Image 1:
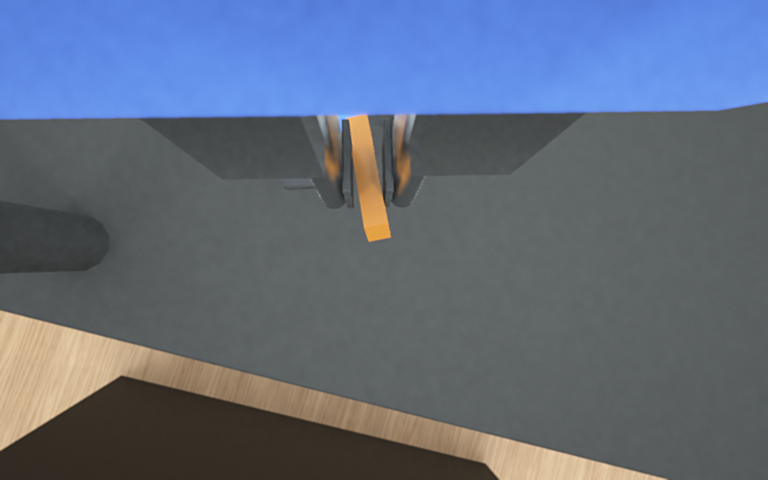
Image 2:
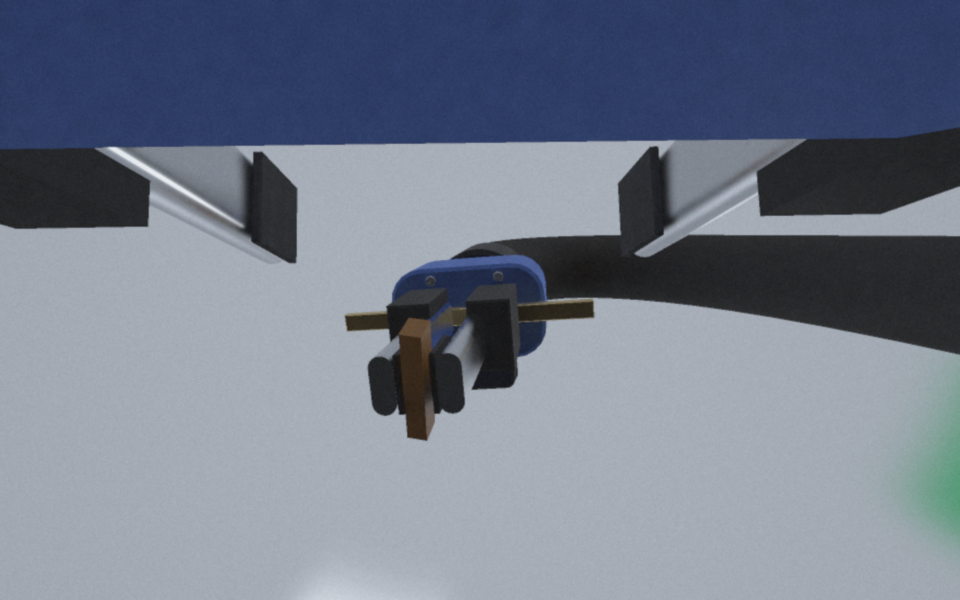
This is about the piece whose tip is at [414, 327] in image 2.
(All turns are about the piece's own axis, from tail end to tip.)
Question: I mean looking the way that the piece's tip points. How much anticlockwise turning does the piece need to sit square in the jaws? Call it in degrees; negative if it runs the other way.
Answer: -7

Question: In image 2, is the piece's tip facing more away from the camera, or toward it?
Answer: toward

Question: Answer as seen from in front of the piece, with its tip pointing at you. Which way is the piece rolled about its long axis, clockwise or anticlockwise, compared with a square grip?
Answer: clockwise

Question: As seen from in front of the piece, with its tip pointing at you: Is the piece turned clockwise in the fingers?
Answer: yes
